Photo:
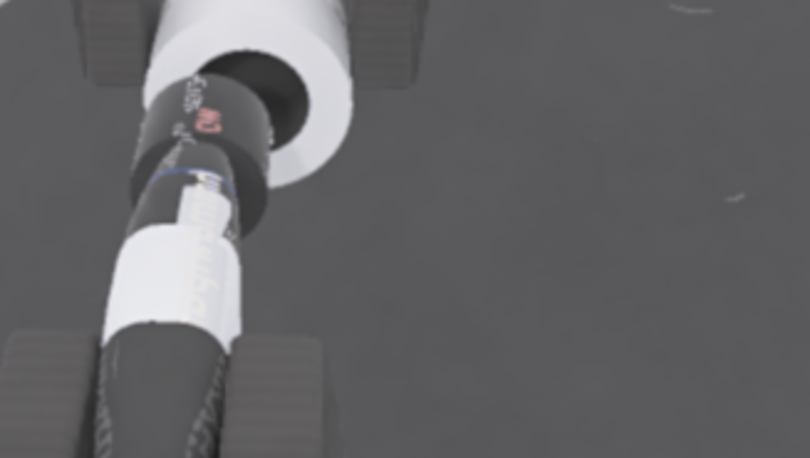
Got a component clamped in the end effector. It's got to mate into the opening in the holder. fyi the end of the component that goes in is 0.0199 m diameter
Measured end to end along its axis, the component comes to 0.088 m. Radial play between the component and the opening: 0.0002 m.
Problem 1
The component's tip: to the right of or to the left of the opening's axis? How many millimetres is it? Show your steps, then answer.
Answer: Tip at x=207, y=127, opening at x=247, y=103
Gap along the axis ≈ 7.8 mm
Pushed straight in, it lands at x=211, y=100
Its miss has a component of 36.7 px left
Scale that way ≈ 6.2 px/mm
Offset = 36.7 / 6.2 = 5.9 mm
So: left, 5.9 mm

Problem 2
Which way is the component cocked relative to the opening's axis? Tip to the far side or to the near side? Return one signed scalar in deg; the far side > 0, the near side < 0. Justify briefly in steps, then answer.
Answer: Tip at x=207, y=127
50 mm back along its center line: x=177, y=347
If it were straight, that would be at x=177, y=360
The difference has a component of 13.0 px to the near side
At about 6.43 px/mm, that's 13.0 / 6.43 = 2.0 mm
Its back end leans asin(2.0 / 50) = 2° that way, so its tip points to the far side
So: 2

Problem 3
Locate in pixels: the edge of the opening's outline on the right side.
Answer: x=310, y=110

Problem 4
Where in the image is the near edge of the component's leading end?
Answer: x=212, y=74

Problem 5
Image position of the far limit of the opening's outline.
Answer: x=241, y=155

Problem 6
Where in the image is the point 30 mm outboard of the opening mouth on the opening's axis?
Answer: x=238, y=219

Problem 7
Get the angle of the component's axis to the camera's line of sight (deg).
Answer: 31 deg
